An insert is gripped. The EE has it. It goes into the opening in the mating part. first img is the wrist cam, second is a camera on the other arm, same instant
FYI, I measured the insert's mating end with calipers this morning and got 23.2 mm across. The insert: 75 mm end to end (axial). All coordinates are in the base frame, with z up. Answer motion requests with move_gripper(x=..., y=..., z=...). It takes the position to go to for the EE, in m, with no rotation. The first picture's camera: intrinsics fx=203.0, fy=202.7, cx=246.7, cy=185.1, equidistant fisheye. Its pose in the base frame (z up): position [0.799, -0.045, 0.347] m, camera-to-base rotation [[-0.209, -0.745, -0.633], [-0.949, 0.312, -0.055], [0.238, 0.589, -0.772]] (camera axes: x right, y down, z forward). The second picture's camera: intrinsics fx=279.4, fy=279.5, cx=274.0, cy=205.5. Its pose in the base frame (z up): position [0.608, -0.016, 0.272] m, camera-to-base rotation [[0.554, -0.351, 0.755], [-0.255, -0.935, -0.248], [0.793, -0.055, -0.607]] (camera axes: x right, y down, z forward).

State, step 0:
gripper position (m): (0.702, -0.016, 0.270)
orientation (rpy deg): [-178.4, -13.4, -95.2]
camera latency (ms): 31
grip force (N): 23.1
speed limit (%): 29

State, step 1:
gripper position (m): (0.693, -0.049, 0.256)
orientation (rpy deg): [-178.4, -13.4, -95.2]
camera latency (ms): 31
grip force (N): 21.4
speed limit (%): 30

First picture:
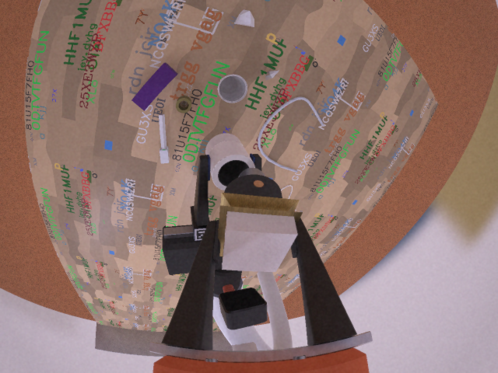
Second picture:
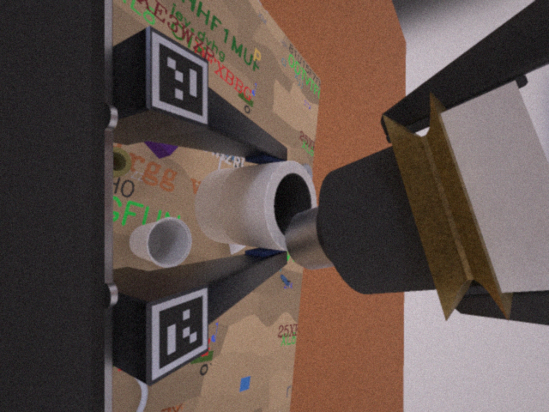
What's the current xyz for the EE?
(0.693, -0.049, 0.256)

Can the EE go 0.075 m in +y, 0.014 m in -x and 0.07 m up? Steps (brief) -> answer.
Now at (0.693, -0.049, 0.256)
Move by (-0.014, 0.075, 0.070)
x: 0.693 - 0.014 = 0.679
y: -0.049 + 0.075 = 0.026
z: 0.256 + 0.070 = 0.326
=> move_gripper(x=0.679, y=0.026, z=0.326)
